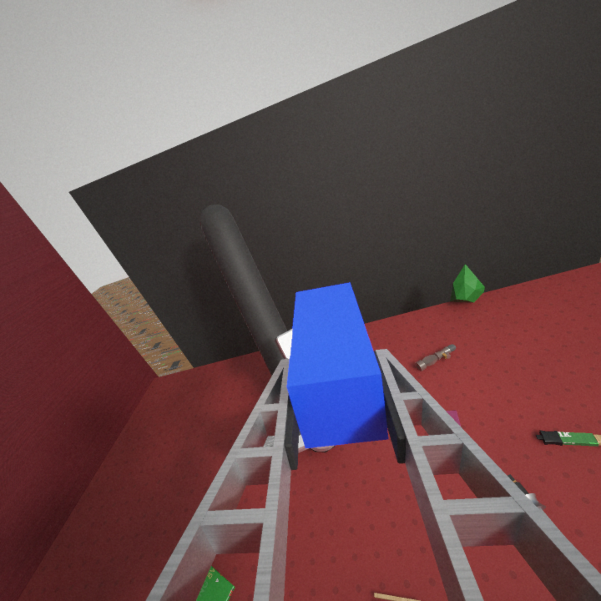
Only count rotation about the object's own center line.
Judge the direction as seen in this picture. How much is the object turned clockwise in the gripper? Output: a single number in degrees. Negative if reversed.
-3
